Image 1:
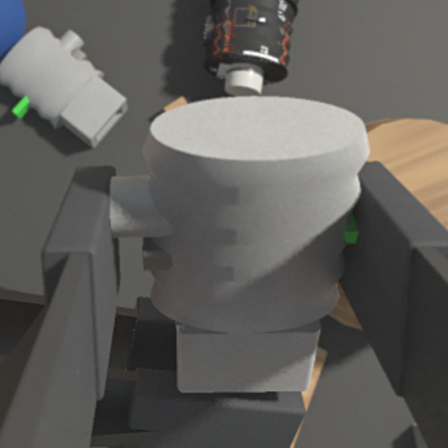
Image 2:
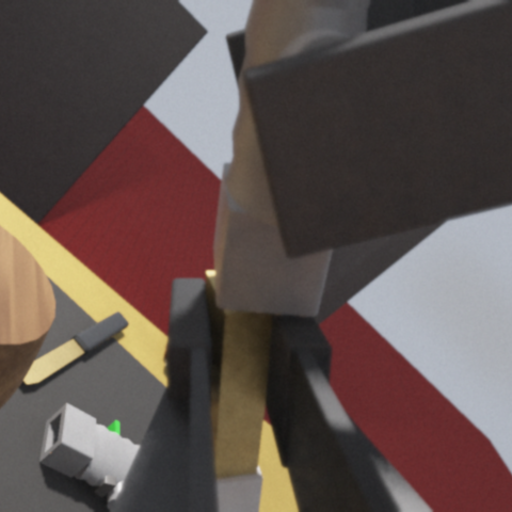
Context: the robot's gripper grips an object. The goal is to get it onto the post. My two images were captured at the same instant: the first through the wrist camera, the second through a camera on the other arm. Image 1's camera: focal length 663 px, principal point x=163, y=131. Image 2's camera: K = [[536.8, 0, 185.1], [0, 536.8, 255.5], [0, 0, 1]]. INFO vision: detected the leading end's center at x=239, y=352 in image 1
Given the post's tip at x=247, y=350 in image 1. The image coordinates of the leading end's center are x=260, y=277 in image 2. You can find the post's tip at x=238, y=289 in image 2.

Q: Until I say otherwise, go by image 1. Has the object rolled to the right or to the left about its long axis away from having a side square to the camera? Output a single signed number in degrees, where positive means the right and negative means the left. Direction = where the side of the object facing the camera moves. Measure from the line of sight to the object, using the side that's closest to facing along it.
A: +9.1

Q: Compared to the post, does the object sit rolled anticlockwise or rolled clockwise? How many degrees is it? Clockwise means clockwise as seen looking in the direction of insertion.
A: clockwise, 11.2 degrees

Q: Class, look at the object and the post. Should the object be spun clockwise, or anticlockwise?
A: anticlockwise

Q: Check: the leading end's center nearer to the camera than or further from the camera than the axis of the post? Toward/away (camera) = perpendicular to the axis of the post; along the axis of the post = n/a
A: nearer

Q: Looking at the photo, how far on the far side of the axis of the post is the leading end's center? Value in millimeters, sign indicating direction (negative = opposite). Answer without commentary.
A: -4.3

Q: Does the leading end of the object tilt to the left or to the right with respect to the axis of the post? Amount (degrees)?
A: right, 1.1 degrees

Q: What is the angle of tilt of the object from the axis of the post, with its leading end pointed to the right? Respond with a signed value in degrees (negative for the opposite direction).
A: +1.1

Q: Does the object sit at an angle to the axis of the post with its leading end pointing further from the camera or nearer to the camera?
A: further
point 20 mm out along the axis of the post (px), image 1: x=255, y=287
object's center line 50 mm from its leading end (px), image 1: x=253, y=175
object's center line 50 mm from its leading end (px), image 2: x=305, y=10
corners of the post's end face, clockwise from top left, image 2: x=206, y=271, x=250, y=268, x=276, y=310, x=225, y=314
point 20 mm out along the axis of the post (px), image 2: x=245, y=200
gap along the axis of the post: 4.3 mm
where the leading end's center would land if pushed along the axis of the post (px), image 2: x=258, y=295
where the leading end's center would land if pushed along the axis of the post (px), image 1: x=238, y=365
